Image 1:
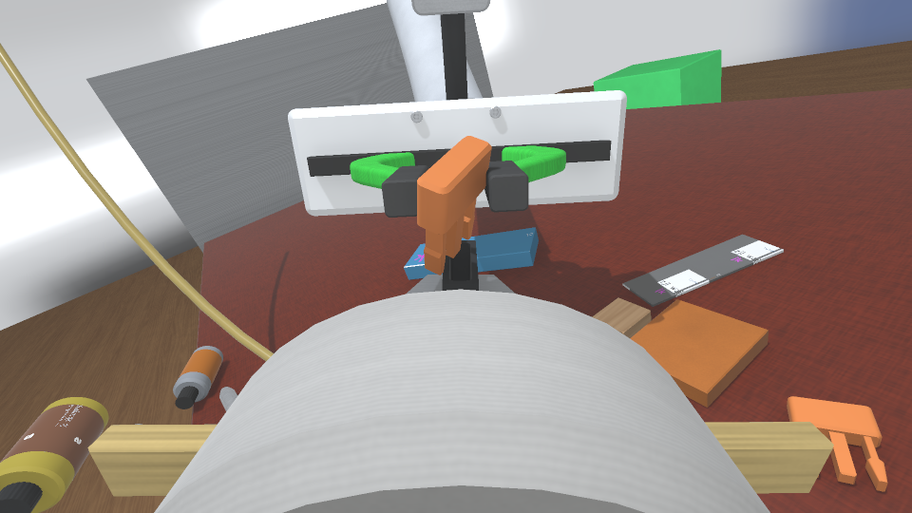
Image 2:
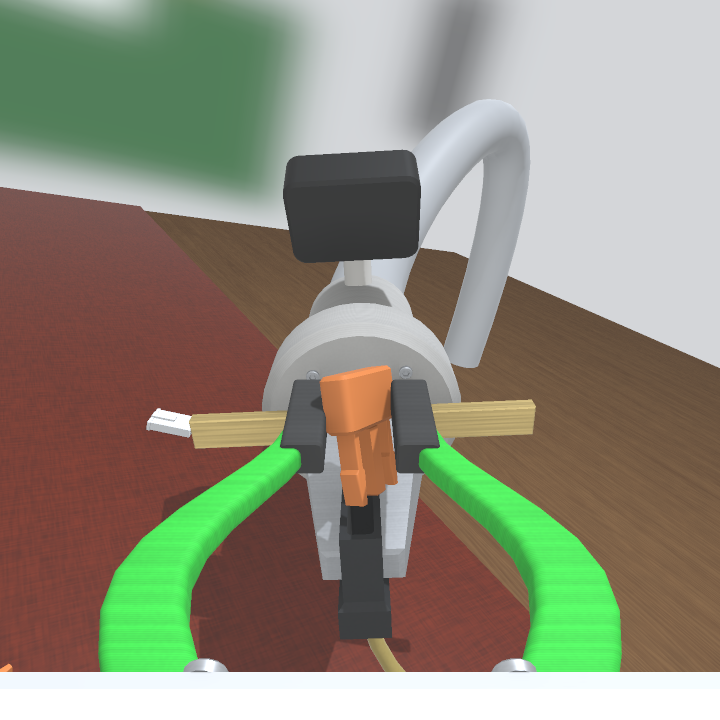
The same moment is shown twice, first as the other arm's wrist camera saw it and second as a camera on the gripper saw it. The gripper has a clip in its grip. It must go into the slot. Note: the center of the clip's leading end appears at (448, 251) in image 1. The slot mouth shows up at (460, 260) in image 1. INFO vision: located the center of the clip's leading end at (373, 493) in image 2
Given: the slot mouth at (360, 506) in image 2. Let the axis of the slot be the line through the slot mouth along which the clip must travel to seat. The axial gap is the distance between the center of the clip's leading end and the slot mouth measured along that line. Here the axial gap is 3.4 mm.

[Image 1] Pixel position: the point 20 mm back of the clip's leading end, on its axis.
(453, 199)
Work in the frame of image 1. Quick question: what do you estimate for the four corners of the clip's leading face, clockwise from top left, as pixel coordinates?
(456, 229), (471, 236), (440, 275), (424, 268)
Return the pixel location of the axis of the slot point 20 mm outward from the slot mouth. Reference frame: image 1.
(460, 199)
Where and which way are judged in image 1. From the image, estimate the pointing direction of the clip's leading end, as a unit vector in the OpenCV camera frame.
[-0.08, 0.67, 0.74]
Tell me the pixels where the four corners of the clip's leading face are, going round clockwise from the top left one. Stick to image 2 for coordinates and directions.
(345, 505), (381, 482), (398, 482), (364, 506)
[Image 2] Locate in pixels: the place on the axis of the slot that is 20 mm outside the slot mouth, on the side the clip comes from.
(356, 438)
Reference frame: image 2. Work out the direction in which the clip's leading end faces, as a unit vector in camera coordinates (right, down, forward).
[0.13, 0.99, 0.04]
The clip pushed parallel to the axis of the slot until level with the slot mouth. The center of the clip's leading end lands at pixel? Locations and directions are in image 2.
(373, 504)
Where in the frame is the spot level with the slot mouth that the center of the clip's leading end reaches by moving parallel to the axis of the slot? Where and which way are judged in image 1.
(449, 261)
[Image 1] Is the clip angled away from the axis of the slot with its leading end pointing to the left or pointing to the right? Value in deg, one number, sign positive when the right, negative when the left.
-5
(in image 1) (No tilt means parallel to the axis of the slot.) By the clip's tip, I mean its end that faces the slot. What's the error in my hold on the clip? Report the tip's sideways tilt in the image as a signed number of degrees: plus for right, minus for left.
-5°
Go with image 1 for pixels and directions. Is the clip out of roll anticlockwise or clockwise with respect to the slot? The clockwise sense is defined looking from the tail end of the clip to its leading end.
Clockwise
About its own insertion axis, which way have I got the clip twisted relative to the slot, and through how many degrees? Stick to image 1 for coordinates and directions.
Clockwise, through 28 degrees.
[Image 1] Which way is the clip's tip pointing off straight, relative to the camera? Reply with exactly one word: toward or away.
away
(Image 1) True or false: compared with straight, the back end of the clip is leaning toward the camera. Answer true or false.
true
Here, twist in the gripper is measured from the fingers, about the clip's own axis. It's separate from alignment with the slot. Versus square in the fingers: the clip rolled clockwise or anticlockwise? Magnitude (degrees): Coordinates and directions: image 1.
30° clockwise
